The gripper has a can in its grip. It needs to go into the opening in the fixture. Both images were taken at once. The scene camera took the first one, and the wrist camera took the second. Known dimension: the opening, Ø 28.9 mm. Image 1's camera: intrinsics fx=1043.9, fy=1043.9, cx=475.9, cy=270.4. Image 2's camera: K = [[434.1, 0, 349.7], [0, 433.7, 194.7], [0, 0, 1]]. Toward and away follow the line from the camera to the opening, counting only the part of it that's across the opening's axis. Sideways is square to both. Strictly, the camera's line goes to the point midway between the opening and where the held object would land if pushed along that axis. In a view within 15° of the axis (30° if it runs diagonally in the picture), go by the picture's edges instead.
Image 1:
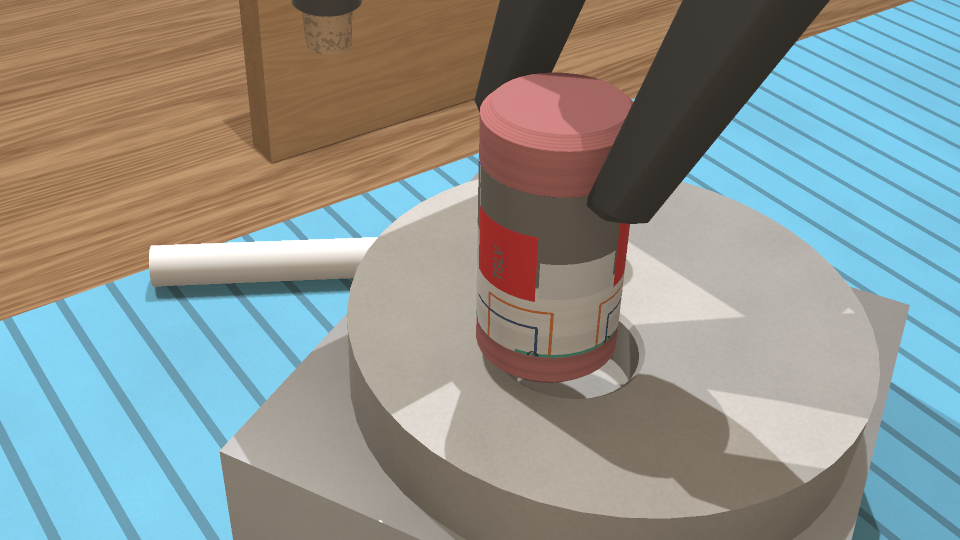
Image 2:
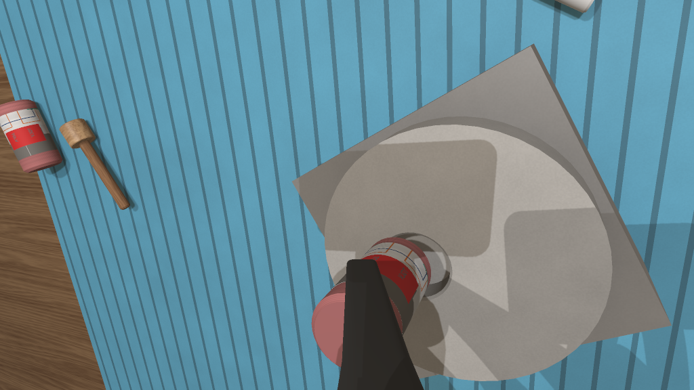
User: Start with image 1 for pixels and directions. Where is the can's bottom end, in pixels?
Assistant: (545, 343)
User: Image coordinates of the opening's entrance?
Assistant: (567, 343)
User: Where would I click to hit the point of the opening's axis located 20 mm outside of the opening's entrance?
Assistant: (578, 265)
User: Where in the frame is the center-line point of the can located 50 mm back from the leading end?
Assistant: (560, 113)
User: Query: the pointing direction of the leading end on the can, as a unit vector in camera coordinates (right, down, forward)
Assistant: [-0.01, 0.82, 0.58]
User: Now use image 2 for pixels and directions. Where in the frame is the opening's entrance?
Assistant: (414, 267)
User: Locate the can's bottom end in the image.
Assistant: (398, 267)
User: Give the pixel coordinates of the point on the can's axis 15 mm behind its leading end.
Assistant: (387, 283)
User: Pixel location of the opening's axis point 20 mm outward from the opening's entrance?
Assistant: (399, 292)
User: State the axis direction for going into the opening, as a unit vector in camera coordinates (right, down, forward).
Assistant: [0.39, -0.32, 0.87]
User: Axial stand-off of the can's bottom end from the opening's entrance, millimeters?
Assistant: 2.4 mm
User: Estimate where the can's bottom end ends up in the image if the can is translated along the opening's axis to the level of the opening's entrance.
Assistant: (400, 264)
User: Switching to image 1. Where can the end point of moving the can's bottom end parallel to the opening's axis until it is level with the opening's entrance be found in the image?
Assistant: (544, 352)
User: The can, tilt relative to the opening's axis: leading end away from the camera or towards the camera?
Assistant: Towards
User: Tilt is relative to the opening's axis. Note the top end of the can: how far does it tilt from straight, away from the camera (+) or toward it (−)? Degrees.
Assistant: 2.7°
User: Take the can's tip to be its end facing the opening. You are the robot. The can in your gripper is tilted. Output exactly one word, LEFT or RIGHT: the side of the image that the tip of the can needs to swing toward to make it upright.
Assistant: LEFT
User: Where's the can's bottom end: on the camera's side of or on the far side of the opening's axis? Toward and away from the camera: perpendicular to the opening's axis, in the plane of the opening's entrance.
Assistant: Camera's side
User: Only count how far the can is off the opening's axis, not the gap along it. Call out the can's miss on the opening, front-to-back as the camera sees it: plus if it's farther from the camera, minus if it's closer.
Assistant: -3.5 mm
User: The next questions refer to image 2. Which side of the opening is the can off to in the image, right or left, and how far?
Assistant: Left, 5.2 mm
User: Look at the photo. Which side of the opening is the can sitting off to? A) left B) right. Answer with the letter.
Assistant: A
